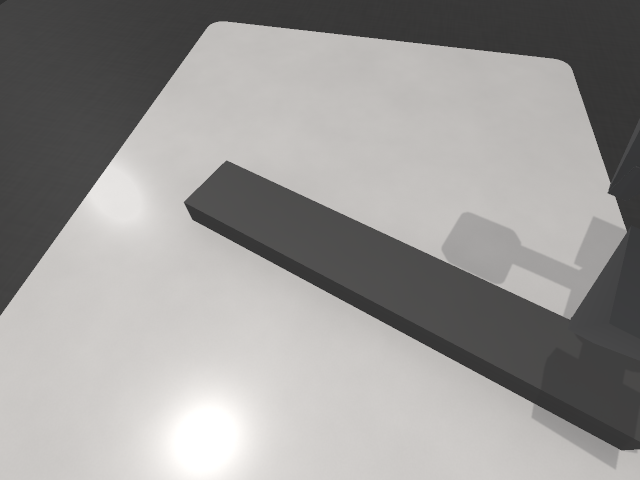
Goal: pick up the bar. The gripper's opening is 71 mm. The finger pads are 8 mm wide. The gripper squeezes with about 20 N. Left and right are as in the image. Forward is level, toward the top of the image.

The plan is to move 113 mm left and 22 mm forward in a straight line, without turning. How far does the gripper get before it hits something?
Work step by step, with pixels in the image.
Path of the gripper's tip: [601, 253] to [322, 208]
Height above the table: 65 mm to 65 mm
Nothing is in the way.
Answer: All the way
